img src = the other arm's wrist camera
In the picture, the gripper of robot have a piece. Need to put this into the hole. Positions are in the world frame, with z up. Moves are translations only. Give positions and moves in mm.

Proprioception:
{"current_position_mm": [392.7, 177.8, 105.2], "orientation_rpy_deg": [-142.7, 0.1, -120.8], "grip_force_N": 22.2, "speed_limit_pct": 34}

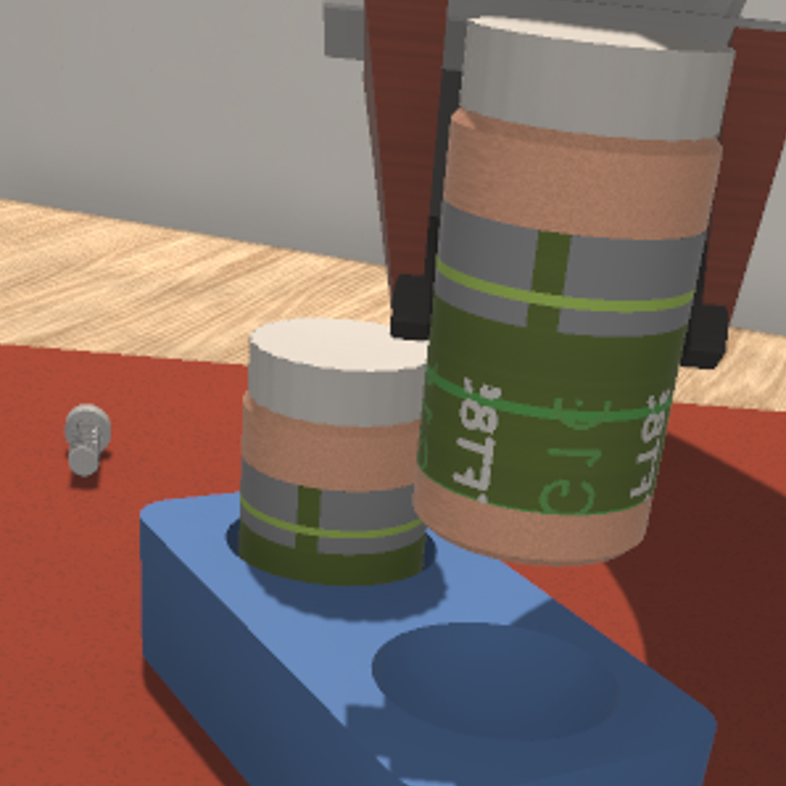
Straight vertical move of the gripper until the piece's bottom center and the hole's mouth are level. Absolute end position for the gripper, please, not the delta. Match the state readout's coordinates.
[392.7, 177.8, 71.9]
